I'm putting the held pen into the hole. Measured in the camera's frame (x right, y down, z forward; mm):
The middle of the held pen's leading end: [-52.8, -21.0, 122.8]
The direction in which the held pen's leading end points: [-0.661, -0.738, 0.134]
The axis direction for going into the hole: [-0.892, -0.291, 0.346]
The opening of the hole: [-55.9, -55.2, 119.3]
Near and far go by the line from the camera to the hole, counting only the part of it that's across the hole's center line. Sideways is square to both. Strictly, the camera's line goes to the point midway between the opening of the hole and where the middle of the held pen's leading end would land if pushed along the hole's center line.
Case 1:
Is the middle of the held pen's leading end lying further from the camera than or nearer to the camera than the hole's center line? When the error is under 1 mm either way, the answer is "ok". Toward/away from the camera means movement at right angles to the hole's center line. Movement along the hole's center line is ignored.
Further
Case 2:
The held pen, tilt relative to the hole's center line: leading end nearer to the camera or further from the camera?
Nearer
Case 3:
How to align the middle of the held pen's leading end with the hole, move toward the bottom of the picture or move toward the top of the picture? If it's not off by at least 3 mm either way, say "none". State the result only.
Up
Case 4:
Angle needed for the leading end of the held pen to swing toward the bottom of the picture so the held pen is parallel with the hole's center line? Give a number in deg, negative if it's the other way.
31
